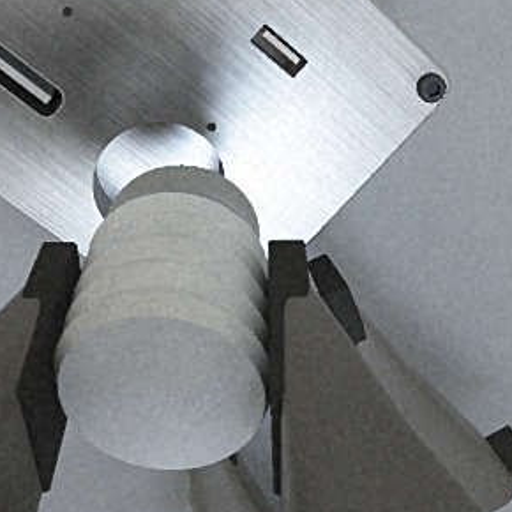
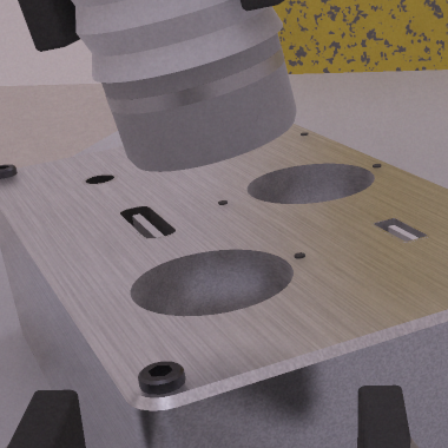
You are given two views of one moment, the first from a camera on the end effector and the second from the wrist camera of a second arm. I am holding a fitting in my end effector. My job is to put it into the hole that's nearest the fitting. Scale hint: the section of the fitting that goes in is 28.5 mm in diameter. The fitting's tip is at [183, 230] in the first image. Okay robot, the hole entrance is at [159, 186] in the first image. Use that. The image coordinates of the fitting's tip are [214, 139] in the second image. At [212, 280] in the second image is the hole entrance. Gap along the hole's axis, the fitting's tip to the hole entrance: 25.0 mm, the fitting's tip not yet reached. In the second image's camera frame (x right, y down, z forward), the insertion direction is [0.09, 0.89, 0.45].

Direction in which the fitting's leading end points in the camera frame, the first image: [0.00, -0.46, 0.89]
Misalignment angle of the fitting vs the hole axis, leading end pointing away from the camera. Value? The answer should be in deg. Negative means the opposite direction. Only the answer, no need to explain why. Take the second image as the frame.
0.4
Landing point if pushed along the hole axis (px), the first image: [176, 181]
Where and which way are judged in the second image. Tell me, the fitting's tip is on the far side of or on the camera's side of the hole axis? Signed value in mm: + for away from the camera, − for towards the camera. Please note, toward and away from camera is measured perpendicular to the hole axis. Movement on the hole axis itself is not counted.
-1
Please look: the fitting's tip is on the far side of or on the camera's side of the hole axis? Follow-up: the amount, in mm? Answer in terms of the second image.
Camera's side, 1 mm
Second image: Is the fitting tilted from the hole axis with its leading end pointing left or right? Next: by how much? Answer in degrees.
Right, 8.6°
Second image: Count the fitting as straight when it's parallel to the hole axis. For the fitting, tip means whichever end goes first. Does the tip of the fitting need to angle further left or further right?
Further left
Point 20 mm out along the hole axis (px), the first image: [162, 225]
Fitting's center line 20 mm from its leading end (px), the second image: [177, 14]
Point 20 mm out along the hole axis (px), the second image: [195, 170]
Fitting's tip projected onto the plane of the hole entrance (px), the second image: [233, 279]
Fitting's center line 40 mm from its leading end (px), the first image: [164, 369]
